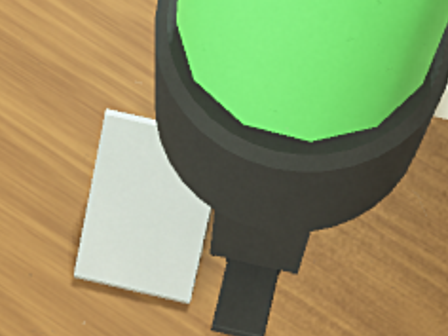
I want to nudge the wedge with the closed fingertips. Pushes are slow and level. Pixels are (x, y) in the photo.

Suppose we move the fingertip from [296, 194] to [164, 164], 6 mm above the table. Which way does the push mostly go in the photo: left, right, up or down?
left

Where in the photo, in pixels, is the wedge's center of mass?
[153, 194]

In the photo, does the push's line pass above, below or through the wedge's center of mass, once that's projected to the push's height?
Above it

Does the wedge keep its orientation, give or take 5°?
No
